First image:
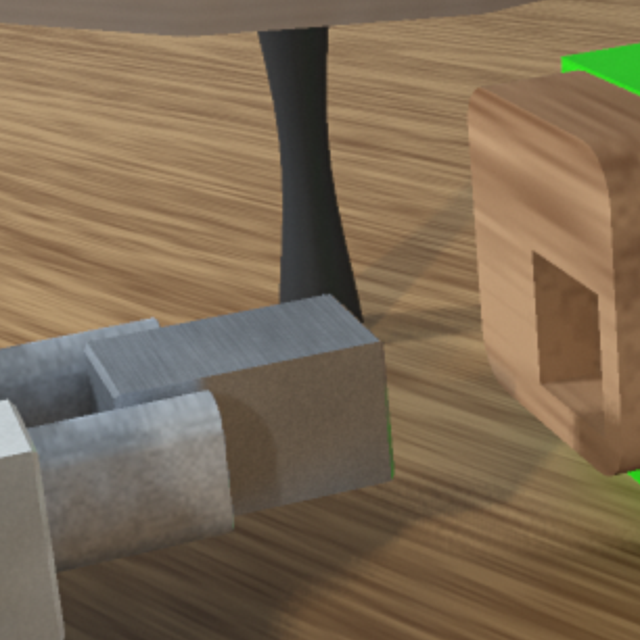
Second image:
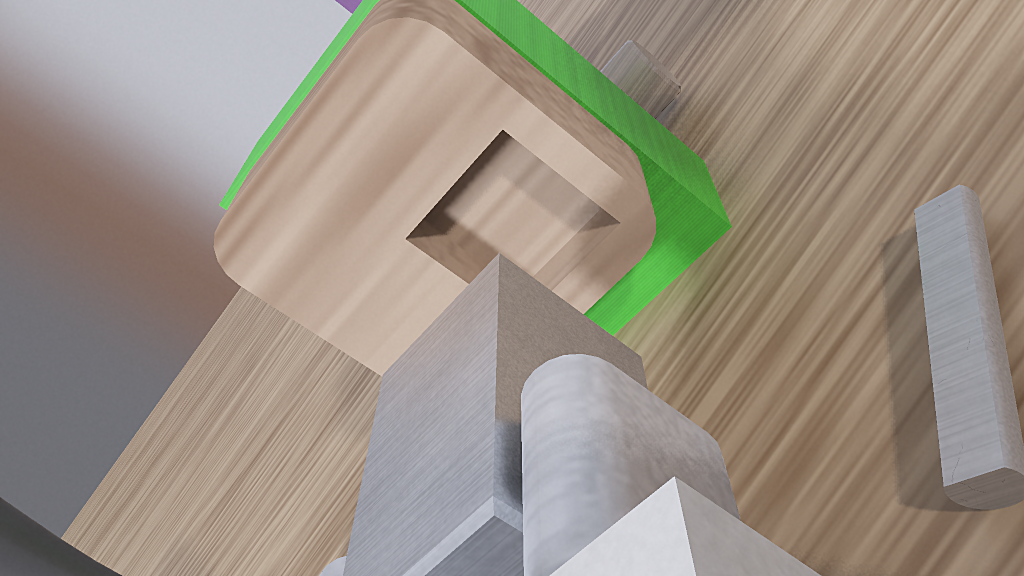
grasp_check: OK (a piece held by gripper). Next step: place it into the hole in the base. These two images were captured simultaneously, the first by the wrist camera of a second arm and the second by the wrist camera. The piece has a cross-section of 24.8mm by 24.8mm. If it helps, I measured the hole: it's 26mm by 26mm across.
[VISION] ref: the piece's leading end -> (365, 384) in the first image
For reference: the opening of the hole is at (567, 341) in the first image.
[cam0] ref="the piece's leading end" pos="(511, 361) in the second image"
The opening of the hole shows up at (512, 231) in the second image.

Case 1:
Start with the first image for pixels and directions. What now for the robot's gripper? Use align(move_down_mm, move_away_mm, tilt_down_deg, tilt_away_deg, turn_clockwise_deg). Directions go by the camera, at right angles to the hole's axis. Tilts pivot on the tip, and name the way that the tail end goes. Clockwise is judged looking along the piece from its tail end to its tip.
align(-0.1, -0.4, 0, 0, 0)
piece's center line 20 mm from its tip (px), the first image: (252, 407)
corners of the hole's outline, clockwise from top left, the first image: (531, 249), (597, 294), (605, 438), (540, 384)
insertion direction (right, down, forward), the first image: [0.96, -0.17, 0.22]
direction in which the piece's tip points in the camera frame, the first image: [0.96, -0.17, 0.23]
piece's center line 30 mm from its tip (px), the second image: (510, 523)
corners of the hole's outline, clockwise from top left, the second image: (502, 129), (620, 223), (521, 321), (405, 238)
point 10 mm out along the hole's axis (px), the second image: (512, 260)
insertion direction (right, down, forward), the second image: [0.01, -0.53, 0.85]
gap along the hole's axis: 37.0 mm
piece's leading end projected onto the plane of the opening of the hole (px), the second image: (512, 233)
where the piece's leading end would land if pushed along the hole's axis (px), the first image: (566, 342)

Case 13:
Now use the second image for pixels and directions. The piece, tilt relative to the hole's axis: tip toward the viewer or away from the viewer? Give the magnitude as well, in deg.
0°
